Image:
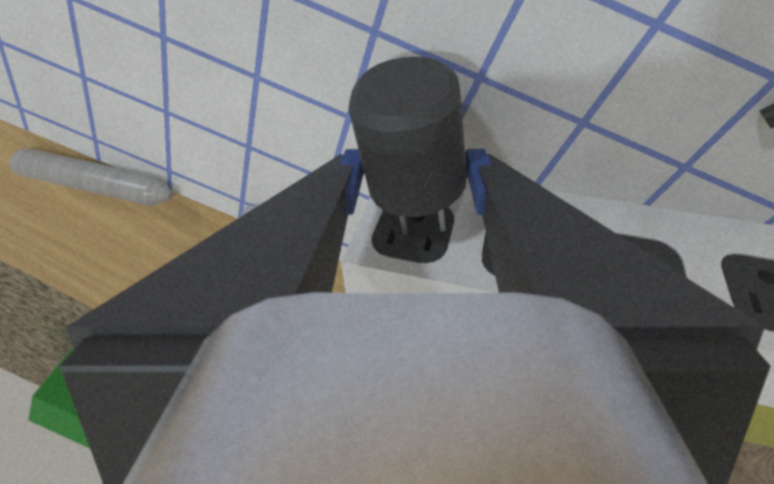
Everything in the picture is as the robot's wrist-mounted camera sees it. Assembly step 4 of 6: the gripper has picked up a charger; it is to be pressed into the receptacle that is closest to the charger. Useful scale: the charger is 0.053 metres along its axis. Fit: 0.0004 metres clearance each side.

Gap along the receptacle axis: 0.18 cm

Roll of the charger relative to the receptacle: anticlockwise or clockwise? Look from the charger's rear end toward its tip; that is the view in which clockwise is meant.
Anticlockwise
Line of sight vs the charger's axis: 45.0 degrees

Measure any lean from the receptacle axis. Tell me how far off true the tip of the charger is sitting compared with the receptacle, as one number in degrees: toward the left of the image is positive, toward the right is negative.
-6.8°

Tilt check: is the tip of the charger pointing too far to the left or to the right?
right
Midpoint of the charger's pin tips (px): (424, 215)

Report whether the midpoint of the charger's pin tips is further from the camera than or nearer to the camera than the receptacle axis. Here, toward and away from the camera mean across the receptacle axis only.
Further

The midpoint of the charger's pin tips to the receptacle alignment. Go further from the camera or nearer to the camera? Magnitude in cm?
0.42 cm nearer
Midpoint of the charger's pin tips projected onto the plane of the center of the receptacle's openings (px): (423, 219)
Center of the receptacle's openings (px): (413, 228)
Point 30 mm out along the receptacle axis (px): (413, 160)

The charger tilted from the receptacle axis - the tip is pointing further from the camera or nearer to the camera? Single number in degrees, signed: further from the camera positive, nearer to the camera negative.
-0.8
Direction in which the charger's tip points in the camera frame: [0.12, 0.78, 0.62]
